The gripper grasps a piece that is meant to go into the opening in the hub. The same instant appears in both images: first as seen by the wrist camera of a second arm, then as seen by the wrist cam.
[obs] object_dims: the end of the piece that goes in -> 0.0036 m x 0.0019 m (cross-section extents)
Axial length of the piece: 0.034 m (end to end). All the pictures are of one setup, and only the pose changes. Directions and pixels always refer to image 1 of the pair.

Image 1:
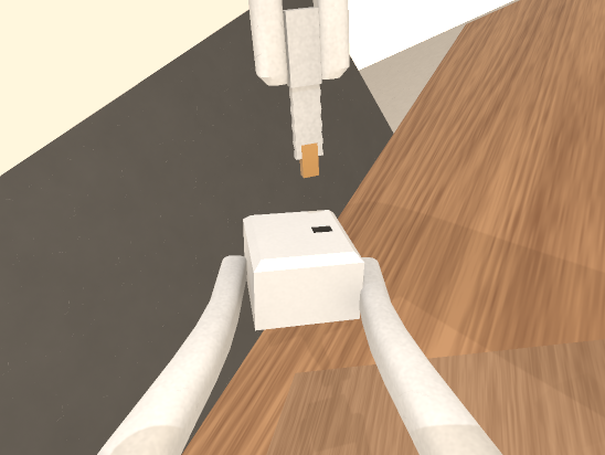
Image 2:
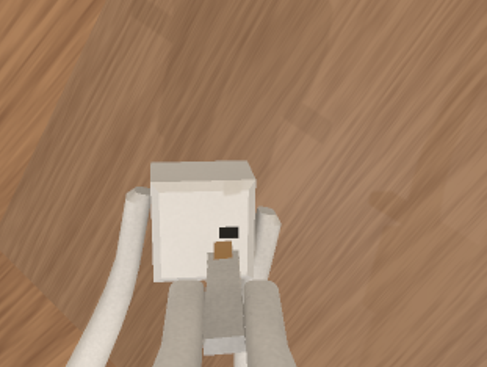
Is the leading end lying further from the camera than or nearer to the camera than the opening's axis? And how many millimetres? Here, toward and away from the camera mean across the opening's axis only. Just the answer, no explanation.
further, 1.9 mm

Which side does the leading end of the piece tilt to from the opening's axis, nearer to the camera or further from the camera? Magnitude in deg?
further, 3 deg

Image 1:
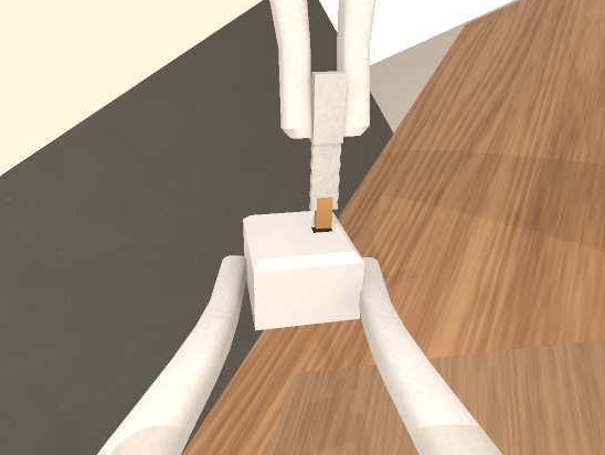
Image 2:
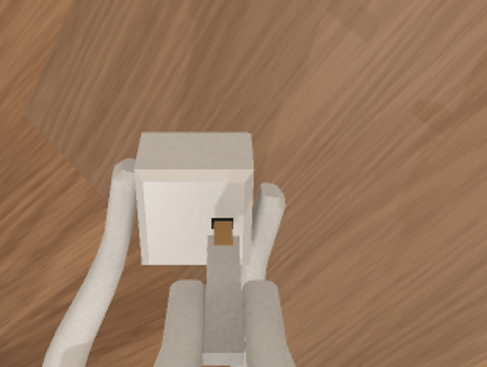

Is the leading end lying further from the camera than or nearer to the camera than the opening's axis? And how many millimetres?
further, 0.2 mm

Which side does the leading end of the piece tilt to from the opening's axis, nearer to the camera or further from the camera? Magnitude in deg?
0 deg

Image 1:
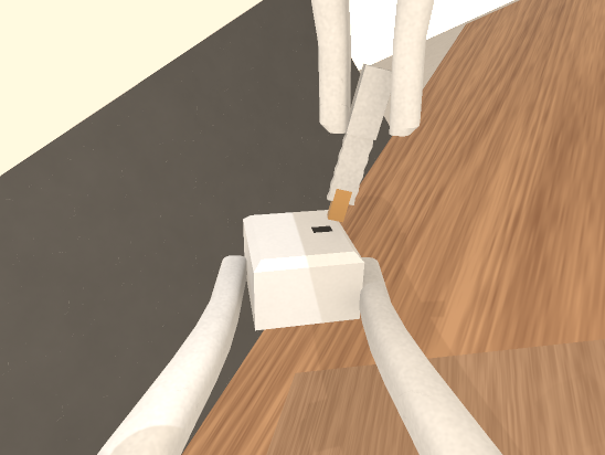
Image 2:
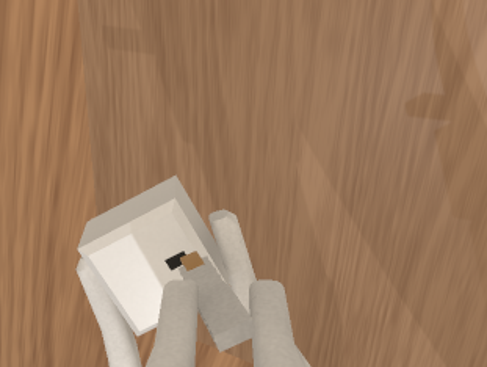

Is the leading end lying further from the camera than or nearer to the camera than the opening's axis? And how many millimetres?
further, 1.1 mm

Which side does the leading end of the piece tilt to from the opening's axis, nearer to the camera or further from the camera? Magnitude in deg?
nearer, 3 deg
